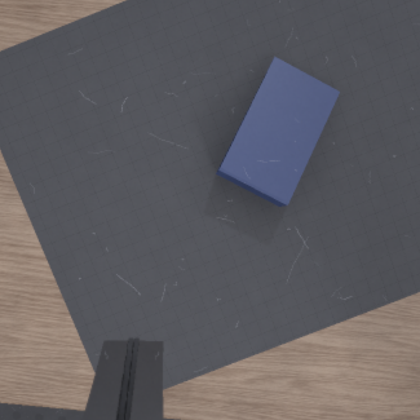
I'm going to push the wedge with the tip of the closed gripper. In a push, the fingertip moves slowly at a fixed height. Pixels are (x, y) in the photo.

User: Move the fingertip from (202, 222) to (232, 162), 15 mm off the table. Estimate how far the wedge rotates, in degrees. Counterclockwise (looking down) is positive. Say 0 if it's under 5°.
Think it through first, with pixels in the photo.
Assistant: In the photo, it goes mostly up.
The center of mass is at (271, 146).
The push's line passes left of the center of mass.
Pushing up, left of the center of mass, turns it clockwise.
Answer: -9
